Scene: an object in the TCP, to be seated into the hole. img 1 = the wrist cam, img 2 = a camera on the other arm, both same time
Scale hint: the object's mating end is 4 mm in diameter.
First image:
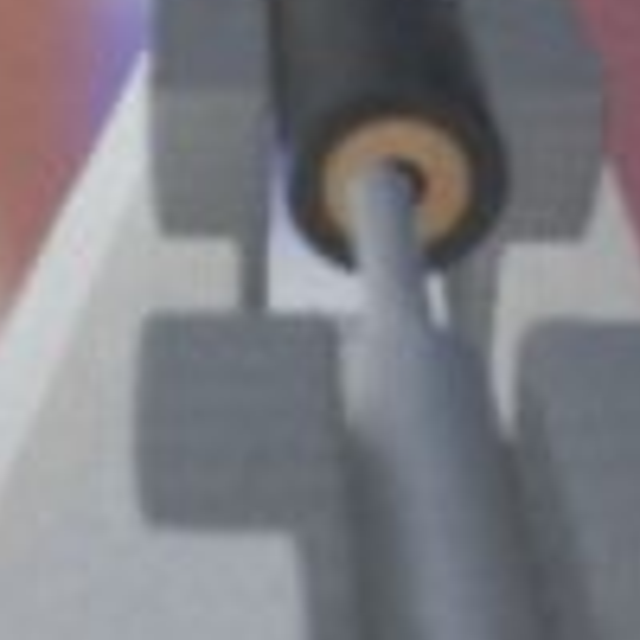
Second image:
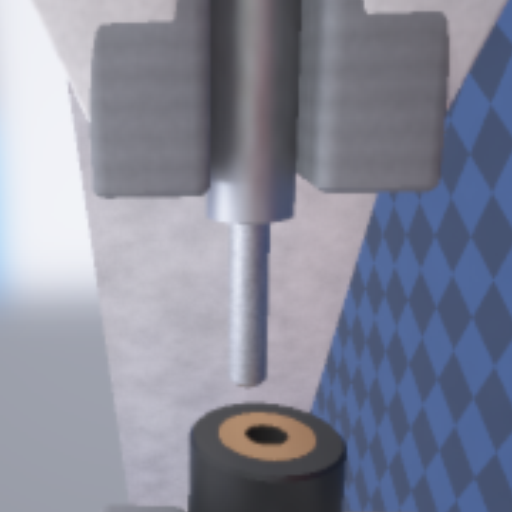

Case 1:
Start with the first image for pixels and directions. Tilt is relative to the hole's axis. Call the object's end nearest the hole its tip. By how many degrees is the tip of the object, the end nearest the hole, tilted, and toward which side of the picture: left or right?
2° to the right

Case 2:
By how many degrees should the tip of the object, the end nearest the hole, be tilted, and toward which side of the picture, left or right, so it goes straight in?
2° to the left

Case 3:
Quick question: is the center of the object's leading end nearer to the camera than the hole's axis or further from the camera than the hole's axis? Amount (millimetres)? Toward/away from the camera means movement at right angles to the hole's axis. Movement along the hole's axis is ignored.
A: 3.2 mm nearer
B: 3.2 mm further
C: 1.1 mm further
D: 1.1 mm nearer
A

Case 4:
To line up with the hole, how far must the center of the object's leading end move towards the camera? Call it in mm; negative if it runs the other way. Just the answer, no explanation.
-3.2
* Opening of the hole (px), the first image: (396, 185)
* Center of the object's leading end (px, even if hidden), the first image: (379, 185)
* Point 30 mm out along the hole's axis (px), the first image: (479, 532)
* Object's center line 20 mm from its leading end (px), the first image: (415, 418)
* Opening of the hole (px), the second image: (266, 435)
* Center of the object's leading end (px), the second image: (247, 381)
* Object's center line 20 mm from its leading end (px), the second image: (249, 194)
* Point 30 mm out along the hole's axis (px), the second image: (279, 138)
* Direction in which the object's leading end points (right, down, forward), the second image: [0.03, 0.96, 0.26]
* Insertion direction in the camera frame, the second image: [0.00, 0.98, 0.22]
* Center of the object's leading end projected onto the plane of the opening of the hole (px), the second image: (245, 421)
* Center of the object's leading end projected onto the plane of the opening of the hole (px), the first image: (371, 148)

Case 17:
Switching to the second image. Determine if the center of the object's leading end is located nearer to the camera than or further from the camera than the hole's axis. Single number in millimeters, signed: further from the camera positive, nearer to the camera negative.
2.6

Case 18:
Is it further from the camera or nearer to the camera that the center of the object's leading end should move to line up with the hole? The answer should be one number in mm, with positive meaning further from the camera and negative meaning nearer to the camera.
-2.6
